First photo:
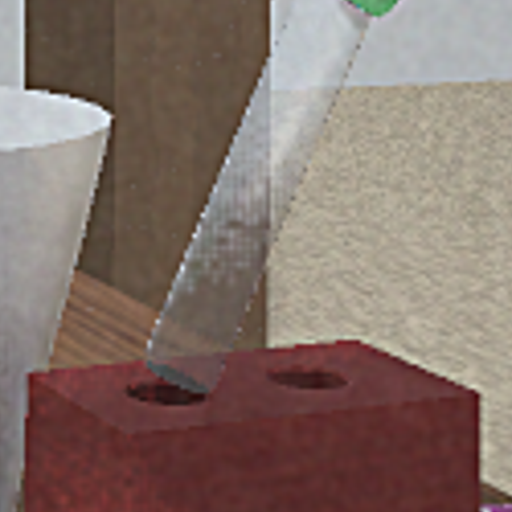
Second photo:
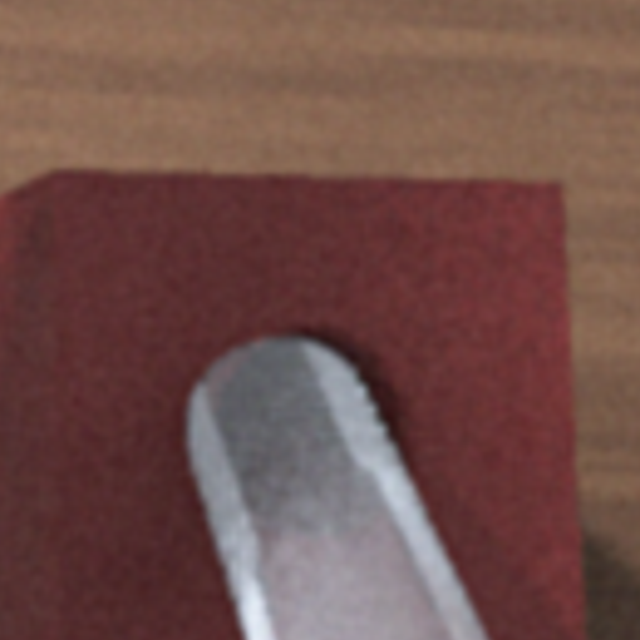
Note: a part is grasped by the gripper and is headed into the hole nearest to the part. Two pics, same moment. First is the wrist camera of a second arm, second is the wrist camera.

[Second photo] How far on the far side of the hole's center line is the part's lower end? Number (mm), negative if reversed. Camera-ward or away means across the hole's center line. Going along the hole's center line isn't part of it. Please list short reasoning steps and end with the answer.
The second photo: tip at (277, 424), hole at (313, 434)
The first photo: tip at (176, 377), hole at (168, 392)
Let g be the gap along the axis, d the offset away from the second photo's camera, and s the offset downward in the second photo
s ≈ -0.7 mm
In the second photo it looks -1.7 mm out along the axis: 0.29 g + 0.96 d + 0.01 s = -1.7
In the first photo it looks 1.8 mm out along the axis: 0.96 g + 0.22 d + 0.17 s = 1.8
Solving: g = 2.6 mm, d = -2.5 mm
Answer: -2.5
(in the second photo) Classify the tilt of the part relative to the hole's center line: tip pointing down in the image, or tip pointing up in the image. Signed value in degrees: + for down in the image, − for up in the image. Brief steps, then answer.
Tip at (277, 424)
20 mm back along its center line: (333, 563)
If it were straight, that would be at (405, 404)
The difference has a component of 146.2 px down in the image
At about 23.35 px/mm, that's 146.2 / 23.35 = 6.3 mm
Its rear end leans asin(6.3 / 20) = 18° that way, so its tip points up in the image
Answer: -18
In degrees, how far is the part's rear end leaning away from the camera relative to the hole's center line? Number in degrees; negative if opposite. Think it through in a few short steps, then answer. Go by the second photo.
Tip at (277, 424)
20 mm back along its center line: (333, 563)
If it were straight, that would be at (405, 404)
The difference has a component of 88.4 px closer to the camera
At about 21.55 px/mm, that's 88.4 / 21.55 = 4.1 mm
Its rear end leans asin(4.1 / 20) = 12° that way, so its tip points farther from the camera
Answer: -12
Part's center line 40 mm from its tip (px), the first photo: (303, 77)
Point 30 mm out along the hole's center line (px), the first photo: (170, 151)
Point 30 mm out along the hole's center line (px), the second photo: (519, 404)
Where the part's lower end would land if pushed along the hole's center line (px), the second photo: (262, 427)
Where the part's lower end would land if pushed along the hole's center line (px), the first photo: (176, 398)
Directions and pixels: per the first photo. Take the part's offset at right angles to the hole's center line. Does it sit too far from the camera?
No.
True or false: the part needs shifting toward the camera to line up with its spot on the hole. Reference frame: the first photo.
False
